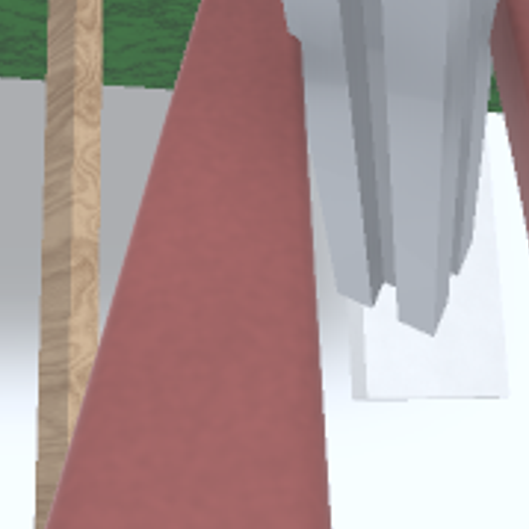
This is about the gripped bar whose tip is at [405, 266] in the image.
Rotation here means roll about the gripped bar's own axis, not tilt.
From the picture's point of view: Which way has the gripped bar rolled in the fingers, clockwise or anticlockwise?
Clockwise
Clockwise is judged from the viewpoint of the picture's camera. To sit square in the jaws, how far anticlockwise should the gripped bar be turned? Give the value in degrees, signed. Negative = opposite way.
26
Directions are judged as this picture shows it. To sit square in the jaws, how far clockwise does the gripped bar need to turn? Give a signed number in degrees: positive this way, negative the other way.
-26
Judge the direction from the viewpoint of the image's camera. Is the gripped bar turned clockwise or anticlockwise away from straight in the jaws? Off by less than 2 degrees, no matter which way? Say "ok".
Clockwise
